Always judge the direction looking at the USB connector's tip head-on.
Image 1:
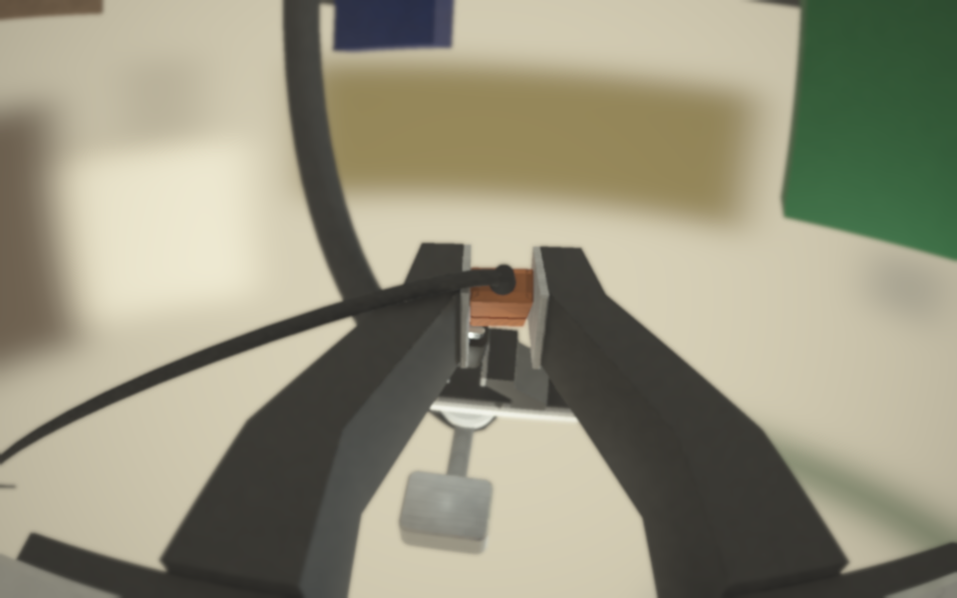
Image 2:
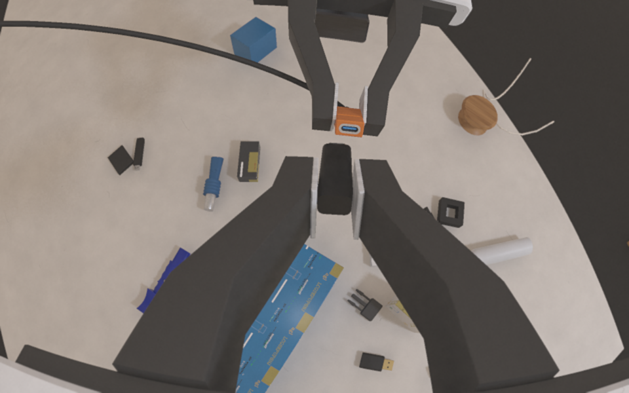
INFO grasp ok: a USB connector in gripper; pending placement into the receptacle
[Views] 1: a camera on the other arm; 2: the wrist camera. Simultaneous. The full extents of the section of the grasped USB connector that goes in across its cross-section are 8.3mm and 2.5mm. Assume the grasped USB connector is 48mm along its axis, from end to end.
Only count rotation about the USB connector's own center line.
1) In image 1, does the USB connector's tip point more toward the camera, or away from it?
toward
